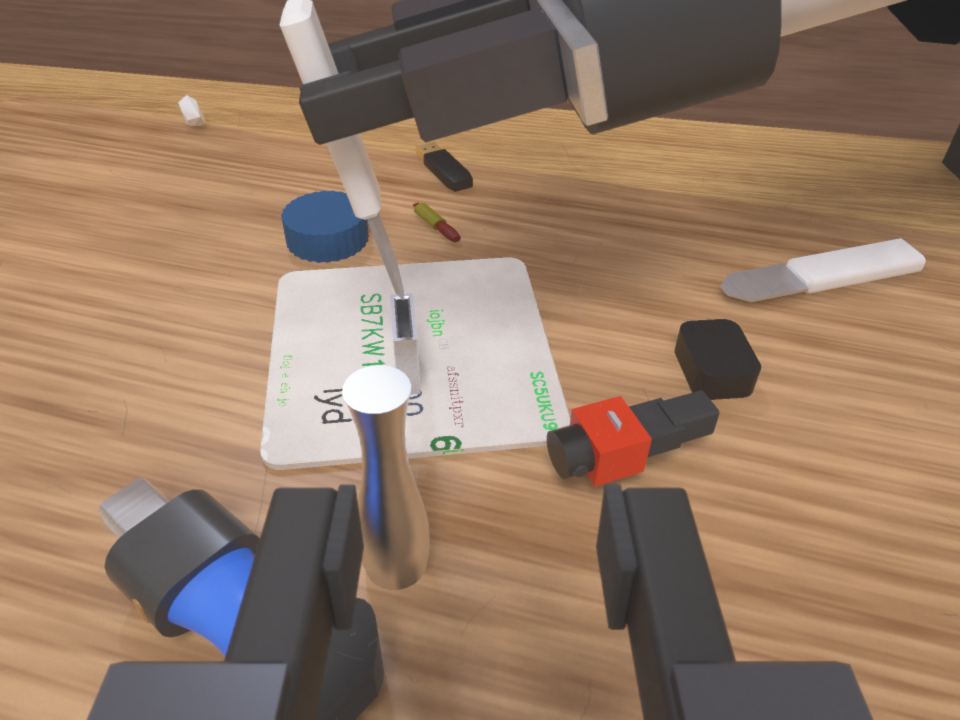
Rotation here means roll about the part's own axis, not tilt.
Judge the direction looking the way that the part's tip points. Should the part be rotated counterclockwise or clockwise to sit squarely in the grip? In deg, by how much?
0°
